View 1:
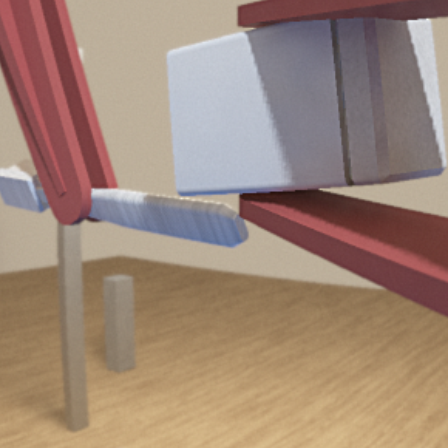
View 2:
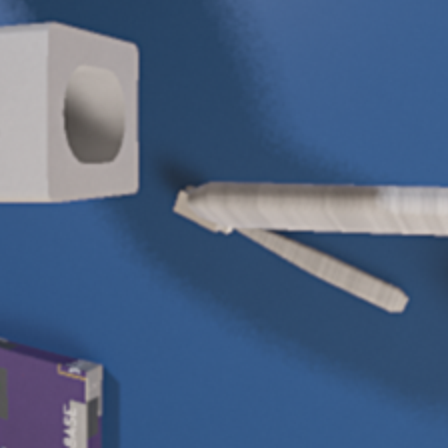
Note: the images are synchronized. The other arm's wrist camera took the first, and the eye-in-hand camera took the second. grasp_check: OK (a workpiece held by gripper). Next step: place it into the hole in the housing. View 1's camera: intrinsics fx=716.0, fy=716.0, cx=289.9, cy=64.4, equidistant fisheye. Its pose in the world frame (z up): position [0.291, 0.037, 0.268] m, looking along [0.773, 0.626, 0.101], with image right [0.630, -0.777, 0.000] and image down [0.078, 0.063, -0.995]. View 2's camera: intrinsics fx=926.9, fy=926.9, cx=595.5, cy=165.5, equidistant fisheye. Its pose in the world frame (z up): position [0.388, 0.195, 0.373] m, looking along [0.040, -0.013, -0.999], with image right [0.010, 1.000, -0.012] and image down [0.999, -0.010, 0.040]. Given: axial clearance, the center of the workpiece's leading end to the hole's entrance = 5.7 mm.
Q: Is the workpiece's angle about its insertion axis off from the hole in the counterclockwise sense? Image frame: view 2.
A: No.
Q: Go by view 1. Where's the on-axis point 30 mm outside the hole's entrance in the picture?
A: (114,136)
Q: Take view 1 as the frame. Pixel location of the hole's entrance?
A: (211,122)
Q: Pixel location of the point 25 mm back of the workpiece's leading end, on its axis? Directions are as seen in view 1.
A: (164,215)
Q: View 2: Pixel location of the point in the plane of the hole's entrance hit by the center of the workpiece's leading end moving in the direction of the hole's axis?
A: (159,204)
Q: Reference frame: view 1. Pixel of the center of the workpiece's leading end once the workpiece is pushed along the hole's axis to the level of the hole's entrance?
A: (263,227)
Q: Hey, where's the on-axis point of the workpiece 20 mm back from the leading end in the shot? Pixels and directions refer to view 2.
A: (324,208)
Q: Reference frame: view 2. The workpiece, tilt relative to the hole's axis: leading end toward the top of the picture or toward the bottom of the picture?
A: up
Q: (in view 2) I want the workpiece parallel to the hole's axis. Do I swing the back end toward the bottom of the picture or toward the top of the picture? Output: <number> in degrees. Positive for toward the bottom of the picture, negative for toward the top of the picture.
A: -2
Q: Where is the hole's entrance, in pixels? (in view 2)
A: (96,115)
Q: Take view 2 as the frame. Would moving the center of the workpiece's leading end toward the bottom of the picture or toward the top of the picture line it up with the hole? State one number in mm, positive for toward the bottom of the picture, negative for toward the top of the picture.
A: -11.9
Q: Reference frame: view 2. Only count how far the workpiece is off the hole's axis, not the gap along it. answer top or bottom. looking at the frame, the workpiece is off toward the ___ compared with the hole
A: bottom
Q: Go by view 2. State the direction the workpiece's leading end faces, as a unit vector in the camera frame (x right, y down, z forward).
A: [-1.00, -0.02, 0.03]
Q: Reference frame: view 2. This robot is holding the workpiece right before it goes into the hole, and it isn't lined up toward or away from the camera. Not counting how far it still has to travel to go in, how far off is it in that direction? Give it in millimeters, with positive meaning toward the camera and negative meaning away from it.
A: -21.1 mm
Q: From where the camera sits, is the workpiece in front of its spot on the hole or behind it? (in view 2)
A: behind
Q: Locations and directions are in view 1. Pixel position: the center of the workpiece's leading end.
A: (242,227)
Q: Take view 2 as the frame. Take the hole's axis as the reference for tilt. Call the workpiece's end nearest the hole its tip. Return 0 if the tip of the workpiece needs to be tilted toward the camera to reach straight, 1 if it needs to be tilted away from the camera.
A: 0
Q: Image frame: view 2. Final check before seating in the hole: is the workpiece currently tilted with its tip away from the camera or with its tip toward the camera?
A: It is tilted with its tip 6° away from the camera.
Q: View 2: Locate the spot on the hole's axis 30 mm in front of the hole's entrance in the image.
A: (326,109)
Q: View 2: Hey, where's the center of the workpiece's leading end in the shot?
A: (195,204)
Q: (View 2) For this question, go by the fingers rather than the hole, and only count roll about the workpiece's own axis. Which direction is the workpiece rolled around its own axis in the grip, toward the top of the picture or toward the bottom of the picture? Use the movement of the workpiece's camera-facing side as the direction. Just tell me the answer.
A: up
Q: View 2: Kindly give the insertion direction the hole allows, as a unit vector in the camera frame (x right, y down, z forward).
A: [-1.00, 0.01, -0.08]
